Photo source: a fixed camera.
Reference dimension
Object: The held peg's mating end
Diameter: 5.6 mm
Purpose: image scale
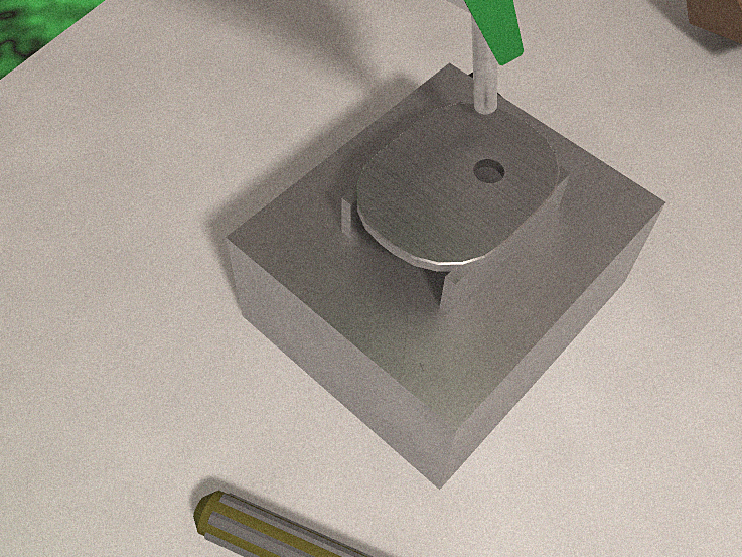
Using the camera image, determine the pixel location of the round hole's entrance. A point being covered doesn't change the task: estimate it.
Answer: [489, 171]
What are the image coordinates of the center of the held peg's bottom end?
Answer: [485, 105]
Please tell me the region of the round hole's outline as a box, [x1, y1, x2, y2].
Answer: [473, 159, 504, 183]
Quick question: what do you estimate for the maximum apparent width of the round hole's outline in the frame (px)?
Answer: 32 px
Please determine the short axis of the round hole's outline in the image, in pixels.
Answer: 24 px
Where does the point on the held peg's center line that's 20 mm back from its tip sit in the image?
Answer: [484, 45]
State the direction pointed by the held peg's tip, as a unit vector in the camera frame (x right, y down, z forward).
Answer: [0.10, 0.52, 0.85]
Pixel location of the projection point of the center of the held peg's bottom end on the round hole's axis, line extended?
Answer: [493, 149]
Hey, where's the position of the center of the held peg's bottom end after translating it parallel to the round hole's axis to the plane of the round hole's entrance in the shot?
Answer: [481, 127]
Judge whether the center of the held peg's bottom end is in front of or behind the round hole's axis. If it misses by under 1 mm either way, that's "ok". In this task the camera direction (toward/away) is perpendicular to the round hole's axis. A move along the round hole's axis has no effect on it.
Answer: Behind
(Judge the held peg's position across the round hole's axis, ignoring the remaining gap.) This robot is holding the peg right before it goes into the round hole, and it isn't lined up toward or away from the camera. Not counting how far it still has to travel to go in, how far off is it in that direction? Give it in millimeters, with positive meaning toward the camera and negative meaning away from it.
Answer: -14 mm
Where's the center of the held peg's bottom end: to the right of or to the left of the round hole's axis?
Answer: Left
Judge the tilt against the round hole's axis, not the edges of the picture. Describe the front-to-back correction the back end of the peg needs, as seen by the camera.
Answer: Leaning away from the camera
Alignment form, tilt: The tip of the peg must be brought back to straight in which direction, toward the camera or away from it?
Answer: The tip must be brought back 4.6° toward the camera.
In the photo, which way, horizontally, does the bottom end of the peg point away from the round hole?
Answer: Right
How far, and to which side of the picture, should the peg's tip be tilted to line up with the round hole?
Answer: 7.9° to the left
